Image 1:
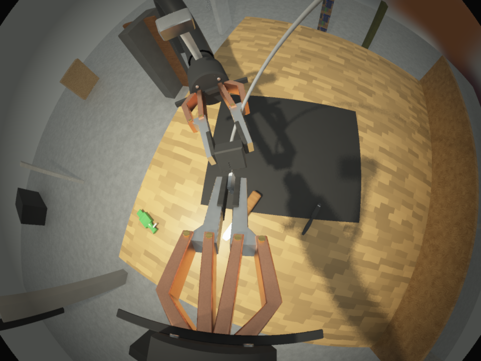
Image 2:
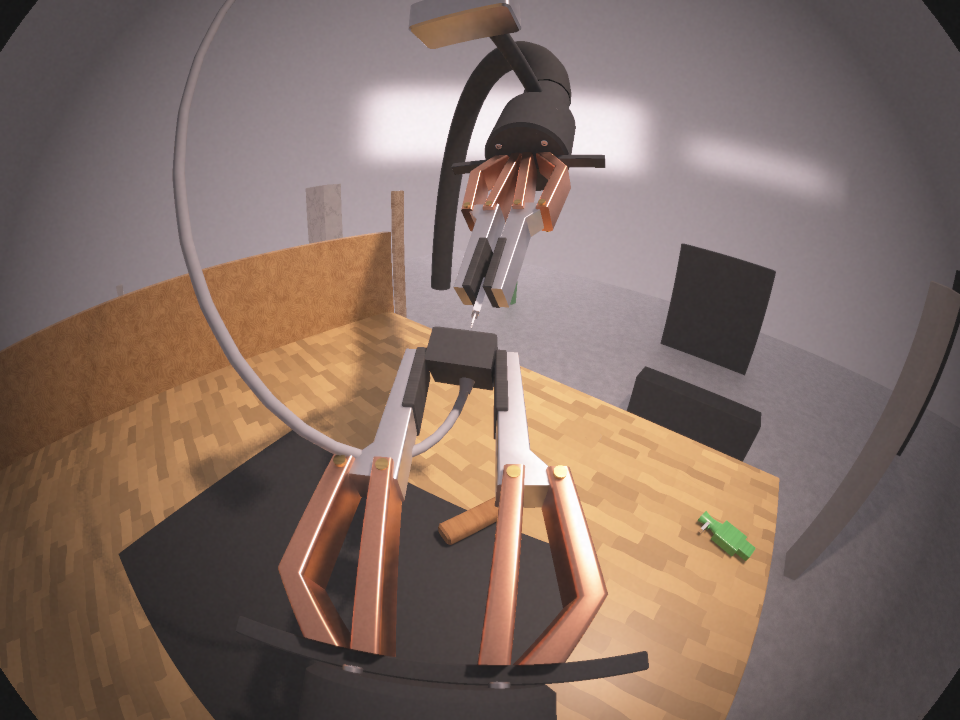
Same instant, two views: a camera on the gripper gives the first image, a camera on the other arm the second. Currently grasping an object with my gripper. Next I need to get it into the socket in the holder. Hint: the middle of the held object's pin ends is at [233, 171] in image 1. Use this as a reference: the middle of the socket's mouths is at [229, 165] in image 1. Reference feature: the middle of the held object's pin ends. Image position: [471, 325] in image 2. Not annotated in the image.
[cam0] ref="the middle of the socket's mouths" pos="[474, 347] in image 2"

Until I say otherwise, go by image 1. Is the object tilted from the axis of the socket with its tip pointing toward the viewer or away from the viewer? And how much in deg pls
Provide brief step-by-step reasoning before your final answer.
Tip at [233, 171]
20 mm back along its center line: [231, 185]
If it were straight, that would be at [233, 185]
The difference has a component of 0.2 px toward the viewer
At about 0.82 px/mm, that's 0.2 / 0.82 = 0.2 mm
Its tail end leans asin(0.2 / 20) = 1° that way, so its tip points away from the viewer
Final answer: Away, 1 deg
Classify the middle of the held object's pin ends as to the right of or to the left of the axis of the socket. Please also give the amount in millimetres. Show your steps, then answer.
Tip at [233, 171], socket at [229, 165]
Gap along the axis ≈ 12.1 mm
Pushed straight in, it lands at [233, 164]
Its miss has a component of 3.6 px to the right
Scale that way ≈ 0.95 px/mm
Offset = 3.6 / 0.95 = 3.8 mm
Final answer: Right, 3.8 mm
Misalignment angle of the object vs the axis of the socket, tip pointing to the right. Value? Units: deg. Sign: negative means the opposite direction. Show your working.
Tip at [233, 171]
20 mm back along its center line: [231, 185]
If it were straight, that would be at [233, 185]
The difference has a component of 1.9 px to the left
At about 1.1 px/mm, that's 1.9 / 1.1 = 1.7 mm
Its tail end leans asin(1.7 / 20) = 5° that way, so its tip points to the right
Final answer: 5
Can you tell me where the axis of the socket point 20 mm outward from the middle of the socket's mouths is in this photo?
[229, 177]
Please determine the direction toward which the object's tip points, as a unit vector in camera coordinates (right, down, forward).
[0.05, -0.64, 0.77]
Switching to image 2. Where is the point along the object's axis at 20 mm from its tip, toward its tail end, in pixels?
[481, 293]
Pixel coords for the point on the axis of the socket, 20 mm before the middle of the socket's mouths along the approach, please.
[481, 313]
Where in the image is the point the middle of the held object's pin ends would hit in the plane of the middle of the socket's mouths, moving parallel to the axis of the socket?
[466, 346]
